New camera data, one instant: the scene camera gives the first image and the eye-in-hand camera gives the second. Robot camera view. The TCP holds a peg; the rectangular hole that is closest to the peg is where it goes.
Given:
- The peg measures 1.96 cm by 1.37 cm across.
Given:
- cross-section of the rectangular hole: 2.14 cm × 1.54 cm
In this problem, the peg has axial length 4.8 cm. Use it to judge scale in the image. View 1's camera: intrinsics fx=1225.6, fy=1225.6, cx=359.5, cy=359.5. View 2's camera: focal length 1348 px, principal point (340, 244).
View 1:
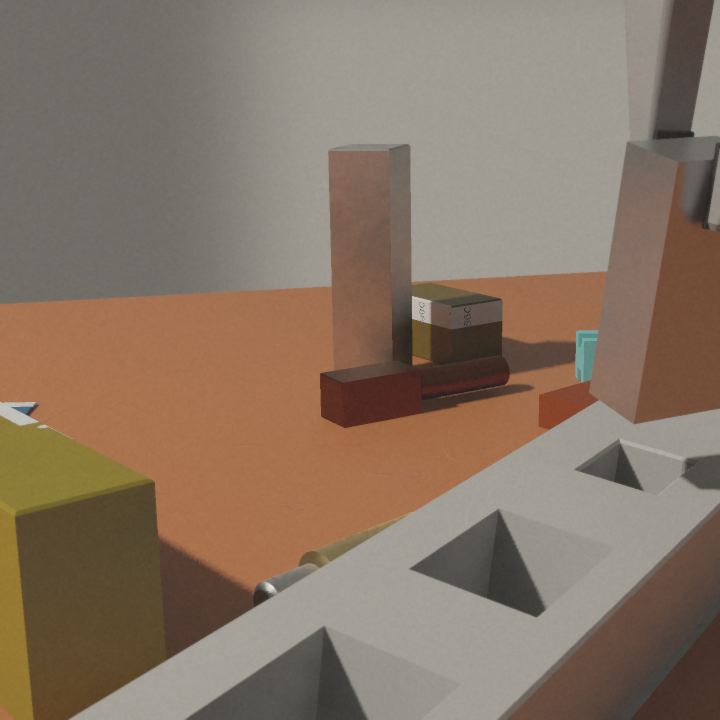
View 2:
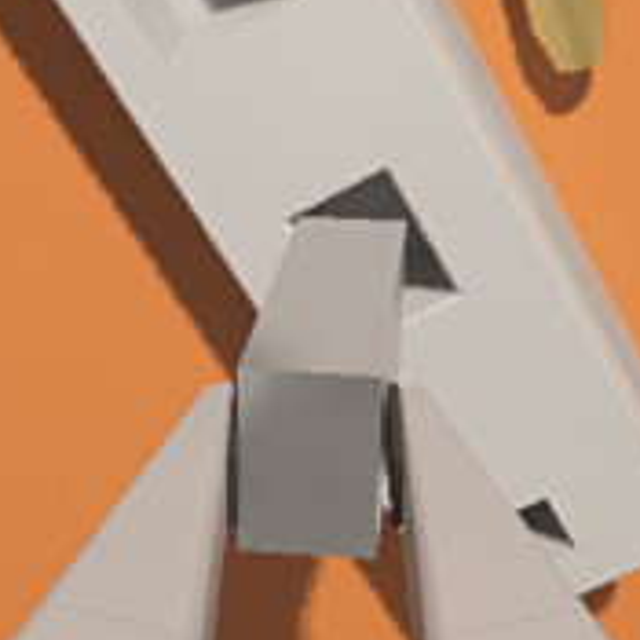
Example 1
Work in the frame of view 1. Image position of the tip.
(653, 400)

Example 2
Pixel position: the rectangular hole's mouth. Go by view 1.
(637, 465)

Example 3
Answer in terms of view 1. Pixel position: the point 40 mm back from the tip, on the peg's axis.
(690, 191)

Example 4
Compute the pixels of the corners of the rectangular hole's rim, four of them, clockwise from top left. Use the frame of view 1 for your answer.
(578, 469), (620, 440), (694, 461), (656, 493)

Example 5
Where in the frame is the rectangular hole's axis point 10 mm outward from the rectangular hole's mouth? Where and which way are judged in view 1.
(645, 416)

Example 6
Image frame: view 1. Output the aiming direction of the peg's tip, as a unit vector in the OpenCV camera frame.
[-0.06, 0.91, 0.41]

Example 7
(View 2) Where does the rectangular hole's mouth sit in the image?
(374, 259)

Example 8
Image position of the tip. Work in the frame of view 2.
(350, 291)

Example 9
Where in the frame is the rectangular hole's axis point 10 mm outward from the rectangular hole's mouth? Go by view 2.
(375, 289)

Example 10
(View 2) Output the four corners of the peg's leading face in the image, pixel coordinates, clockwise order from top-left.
(298, 216), (405, 222), (400, 364), (297, 358)

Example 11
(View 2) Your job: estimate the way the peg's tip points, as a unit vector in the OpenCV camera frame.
[0.09, -0.32, 0.94]

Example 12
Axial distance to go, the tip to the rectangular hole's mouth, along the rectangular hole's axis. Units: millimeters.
14.6 mm

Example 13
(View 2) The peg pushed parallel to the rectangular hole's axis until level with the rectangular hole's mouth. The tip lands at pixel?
(350, 247)

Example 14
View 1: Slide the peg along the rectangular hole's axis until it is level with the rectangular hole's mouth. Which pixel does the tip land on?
(641, 473)

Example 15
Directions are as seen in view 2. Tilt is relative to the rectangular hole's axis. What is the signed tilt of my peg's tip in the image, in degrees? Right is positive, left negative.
5°

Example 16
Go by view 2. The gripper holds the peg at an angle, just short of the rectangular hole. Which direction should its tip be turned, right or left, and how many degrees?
Left, 5 degrees

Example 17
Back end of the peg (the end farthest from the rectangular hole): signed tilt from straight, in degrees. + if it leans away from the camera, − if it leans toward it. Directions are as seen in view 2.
-4°

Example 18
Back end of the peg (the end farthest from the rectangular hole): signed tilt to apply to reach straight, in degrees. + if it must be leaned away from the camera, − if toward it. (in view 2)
4°

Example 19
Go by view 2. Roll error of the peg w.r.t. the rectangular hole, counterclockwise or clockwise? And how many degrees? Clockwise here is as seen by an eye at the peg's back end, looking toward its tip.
clockwise, 30°

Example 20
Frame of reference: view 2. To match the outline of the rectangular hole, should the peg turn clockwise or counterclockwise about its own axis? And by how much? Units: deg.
counterclockwise, 30°

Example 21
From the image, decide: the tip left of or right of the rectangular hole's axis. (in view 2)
left

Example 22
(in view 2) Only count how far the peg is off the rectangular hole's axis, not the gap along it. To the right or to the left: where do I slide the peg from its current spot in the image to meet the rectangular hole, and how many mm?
To the right, 3.3 mm

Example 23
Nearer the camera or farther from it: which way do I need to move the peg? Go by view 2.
Farther from it.

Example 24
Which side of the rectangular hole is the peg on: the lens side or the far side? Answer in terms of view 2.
the lens side
